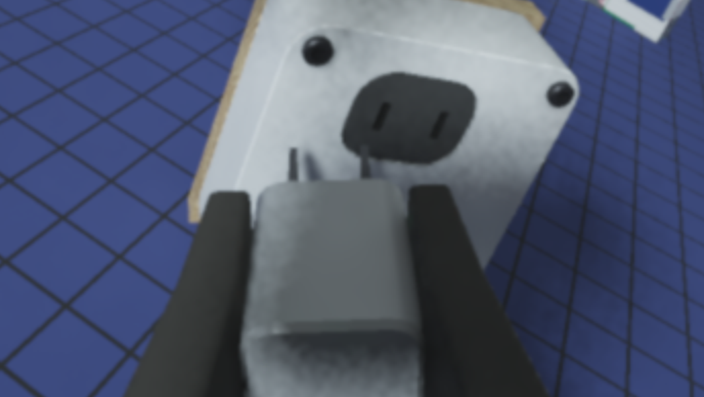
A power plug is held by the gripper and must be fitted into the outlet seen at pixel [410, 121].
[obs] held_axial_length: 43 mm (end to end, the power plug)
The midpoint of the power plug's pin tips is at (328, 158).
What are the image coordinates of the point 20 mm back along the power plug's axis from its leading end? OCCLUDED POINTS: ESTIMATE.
(330, 242)
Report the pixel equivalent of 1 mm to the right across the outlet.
5.1
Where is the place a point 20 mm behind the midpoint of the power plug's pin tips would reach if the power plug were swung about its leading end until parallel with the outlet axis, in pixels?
(353, 245)
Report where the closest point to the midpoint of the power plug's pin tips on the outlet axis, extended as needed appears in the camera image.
(422, 147)
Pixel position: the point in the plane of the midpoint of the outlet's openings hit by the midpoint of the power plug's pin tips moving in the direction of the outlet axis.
(321, 131)
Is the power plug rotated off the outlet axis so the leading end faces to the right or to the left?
right
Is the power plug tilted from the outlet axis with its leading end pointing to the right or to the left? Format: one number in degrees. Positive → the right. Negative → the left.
9
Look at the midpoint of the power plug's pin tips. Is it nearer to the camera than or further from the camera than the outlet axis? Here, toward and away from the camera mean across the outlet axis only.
nearer
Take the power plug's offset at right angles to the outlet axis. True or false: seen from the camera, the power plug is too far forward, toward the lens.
True
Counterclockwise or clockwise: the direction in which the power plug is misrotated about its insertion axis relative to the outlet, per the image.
counterclockwise
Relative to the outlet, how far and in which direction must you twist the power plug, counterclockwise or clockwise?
Twist it 20° clockwise.
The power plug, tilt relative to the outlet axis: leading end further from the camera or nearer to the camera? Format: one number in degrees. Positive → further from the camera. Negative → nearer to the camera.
6
